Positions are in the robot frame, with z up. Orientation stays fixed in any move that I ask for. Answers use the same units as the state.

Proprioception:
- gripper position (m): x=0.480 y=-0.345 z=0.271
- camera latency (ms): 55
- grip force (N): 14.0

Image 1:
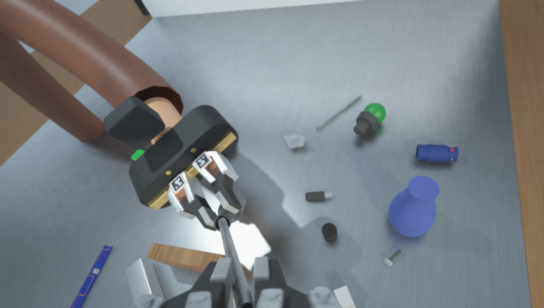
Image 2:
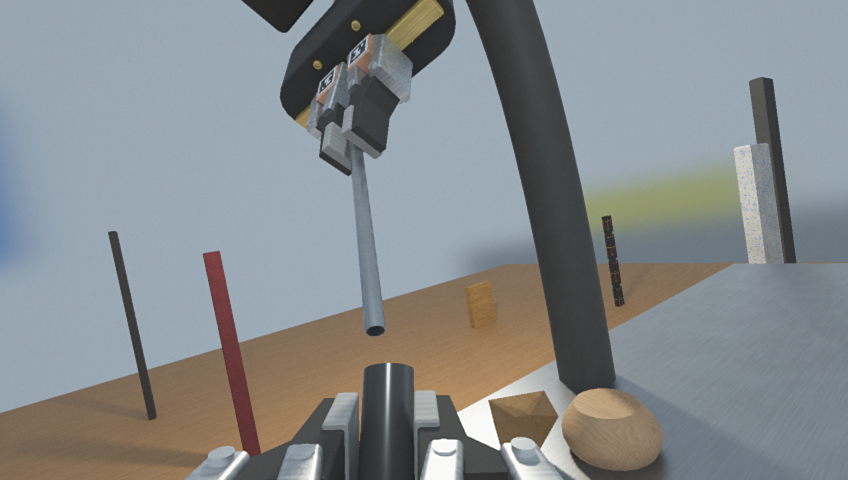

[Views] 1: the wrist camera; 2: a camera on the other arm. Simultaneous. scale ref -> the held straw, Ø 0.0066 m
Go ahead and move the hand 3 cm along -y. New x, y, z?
x=0.480 y=-0.375 z=0.271
